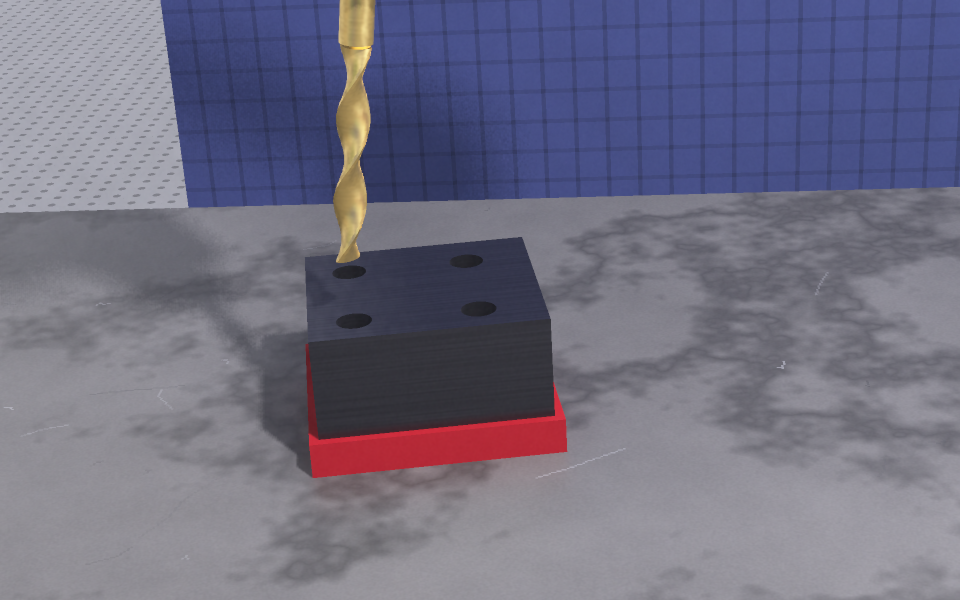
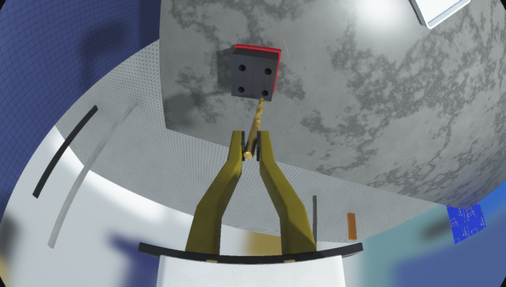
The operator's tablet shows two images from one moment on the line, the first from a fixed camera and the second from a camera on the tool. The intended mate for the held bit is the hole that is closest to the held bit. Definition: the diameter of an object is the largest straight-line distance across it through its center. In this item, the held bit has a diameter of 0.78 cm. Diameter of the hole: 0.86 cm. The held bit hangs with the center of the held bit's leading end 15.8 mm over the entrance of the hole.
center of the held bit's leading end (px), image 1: [348, 258]
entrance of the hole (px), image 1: [353, 321]
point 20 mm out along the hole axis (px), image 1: [346, 243]
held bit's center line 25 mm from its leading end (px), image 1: [351, 156]
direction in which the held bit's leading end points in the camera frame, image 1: [-0.06, 0.92, 0.38]
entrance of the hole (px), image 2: [264, 93]
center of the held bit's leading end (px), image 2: [262, 100]
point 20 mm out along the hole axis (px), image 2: [263, 102]
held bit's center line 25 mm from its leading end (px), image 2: [259, 110]
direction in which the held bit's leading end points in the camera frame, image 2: [0.16, -0.65, 0.75]
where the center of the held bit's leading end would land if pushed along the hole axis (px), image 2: [264, 93]
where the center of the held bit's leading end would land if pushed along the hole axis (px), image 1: [353, 319]

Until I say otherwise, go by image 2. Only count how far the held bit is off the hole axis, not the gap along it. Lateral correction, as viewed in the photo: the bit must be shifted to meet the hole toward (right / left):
Right

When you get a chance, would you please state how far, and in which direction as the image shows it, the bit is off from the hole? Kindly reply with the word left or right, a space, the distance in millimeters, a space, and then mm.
left 0.9 mm

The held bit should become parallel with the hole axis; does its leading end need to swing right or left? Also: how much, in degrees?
1.4 deg left

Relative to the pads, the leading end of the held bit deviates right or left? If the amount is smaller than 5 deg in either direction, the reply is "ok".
right

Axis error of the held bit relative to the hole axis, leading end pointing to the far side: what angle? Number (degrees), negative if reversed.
7.0
